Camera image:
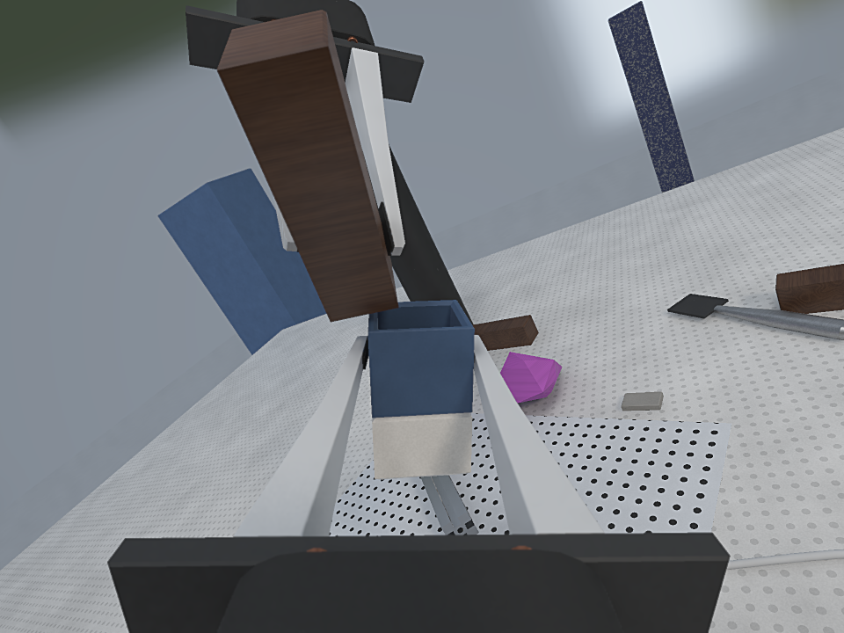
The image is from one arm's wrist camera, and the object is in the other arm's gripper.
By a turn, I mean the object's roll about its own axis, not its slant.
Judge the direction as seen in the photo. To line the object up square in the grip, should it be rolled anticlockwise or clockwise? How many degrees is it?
anticlockwise, 7°
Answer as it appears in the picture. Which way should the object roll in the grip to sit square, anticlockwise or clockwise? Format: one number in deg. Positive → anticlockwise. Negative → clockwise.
7
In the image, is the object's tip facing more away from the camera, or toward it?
away
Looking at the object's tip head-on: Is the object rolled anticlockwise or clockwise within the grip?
anticlockwise
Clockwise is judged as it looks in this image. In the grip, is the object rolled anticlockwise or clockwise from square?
clockwise
